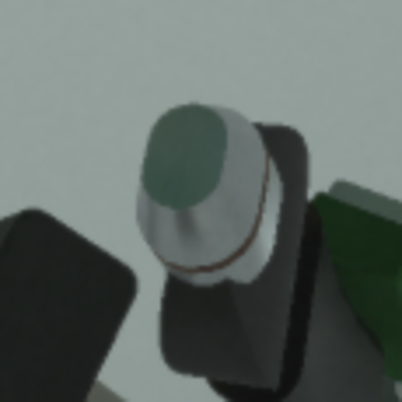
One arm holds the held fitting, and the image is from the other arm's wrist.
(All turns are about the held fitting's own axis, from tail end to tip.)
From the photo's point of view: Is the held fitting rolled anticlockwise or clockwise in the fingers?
Anticlockwise
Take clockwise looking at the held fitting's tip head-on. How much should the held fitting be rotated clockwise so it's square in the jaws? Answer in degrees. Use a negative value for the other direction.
+15
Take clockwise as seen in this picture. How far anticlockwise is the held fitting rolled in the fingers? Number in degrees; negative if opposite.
+15
